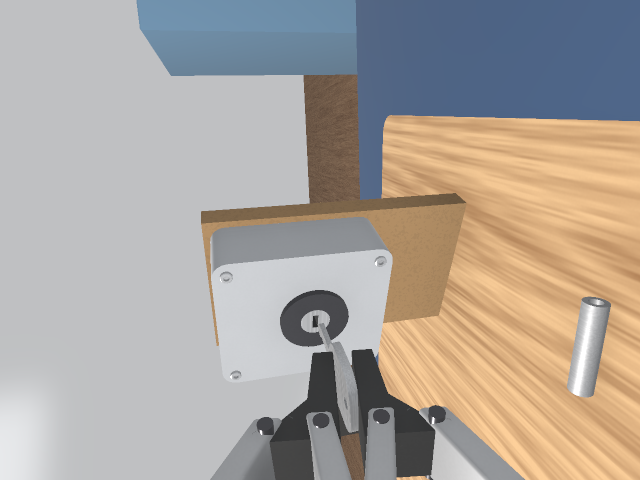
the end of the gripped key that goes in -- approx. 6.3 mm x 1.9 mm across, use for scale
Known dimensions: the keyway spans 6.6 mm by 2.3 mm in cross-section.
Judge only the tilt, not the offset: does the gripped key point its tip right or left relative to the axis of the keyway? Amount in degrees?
Left, 2 deg
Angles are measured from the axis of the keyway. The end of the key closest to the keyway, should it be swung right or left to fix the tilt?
It should be swung right.
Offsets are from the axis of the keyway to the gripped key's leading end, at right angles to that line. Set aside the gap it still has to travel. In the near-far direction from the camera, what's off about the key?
It's too near the camera.
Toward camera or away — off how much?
2 mm toward the camera.
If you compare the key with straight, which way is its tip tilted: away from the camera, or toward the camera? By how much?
Away from the camera, 8 degrees
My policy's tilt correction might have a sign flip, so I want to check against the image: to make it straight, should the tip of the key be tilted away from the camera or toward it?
The tip should be tilted toward the camera.
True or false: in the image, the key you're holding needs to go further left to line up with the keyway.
True
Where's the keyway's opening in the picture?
(315, 321)
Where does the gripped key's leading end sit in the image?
(320, 325)
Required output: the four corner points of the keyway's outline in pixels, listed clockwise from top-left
(312, 315), (318, 315), (317, 327), (312, 327)
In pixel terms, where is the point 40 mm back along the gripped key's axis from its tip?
(348, 398)
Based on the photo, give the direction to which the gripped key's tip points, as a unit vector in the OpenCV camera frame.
[-0.22, -0.40, 0.89]
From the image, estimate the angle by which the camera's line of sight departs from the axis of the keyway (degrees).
45 deg
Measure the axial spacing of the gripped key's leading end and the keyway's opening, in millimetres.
5 mm
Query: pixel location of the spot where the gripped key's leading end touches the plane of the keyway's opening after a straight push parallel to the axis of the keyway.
(317, 317)
